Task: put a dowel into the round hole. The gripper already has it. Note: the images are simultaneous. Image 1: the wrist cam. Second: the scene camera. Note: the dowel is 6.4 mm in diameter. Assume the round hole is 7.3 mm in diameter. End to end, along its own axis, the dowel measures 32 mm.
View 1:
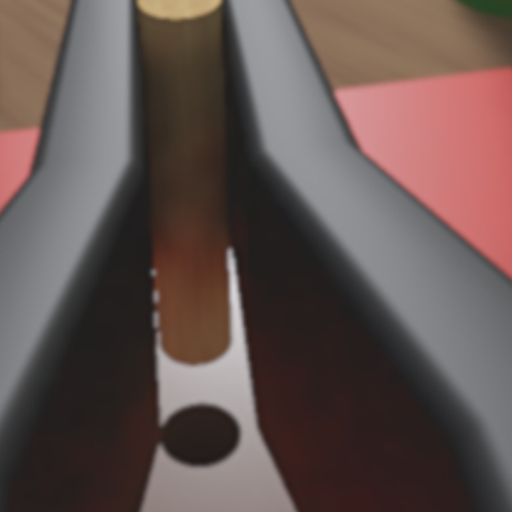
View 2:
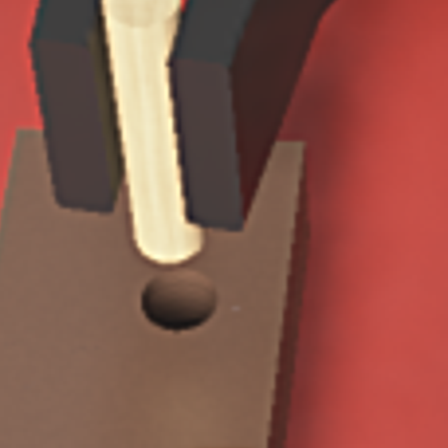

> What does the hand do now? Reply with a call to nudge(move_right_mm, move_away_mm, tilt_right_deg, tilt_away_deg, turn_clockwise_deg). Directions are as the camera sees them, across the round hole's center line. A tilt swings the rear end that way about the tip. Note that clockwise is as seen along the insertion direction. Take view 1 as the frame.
nudge(0.0, 0.0, 0, 0, 0)
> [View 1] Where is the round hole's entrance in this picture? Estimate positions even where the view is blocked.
(200,434)
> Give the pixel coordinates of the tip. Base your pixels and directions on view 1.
(195,338)
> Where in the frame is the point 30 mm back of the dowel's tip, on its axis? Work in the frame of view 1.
(180,22)
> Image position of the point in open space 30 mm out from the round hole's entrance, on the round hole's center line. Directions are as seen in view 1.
(186,137)
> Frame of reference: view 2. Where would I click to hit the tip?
(170,233)
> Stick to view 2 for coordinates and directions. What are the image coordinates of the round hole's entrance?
(179,300)
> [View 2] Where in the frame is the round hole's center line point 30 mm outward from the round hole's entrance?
(153,93)
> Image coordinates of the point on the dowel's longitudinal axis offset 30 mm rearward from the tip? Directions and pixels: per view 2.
(143,14)
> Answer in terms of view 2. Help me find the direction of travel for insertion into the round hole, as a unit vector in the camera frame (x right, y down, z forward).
[-0.02, 0.58, 0.81]
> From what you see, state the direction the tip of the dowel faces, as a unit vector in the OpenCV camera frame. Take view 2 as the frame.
[-0.02, 0.58, 0.81]
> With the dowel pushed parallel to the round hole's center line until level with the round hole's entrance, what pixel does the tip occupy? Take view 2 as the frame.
(179,300)
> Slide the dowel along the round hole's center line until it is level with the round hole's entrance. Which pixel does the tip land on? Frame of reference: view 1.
(200,434)
